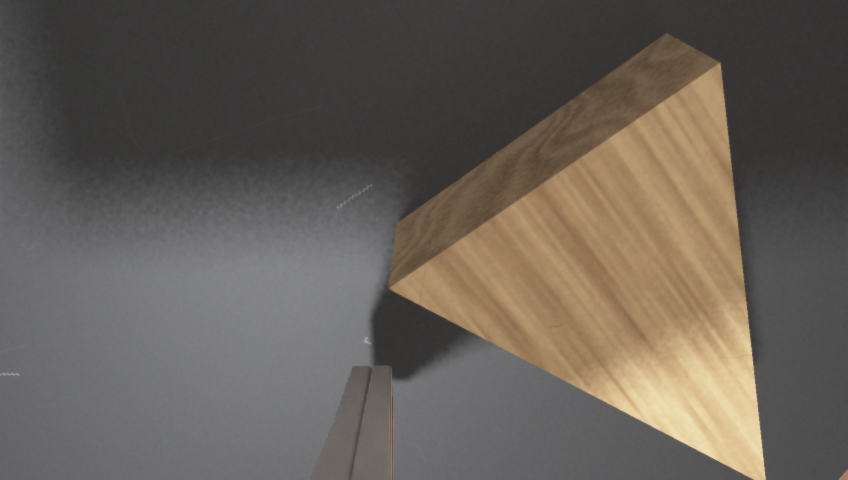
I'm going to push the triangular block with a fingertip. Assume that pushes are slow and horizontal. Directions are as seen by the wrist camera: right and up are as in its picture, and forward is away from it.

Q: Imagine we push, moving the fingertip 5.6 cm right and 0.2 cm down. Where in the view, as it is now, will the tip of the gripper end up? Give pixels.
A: [772, 406]

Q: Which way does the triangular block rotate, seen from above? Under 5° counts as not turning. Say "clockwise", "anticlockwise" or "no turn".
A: anticlockwise
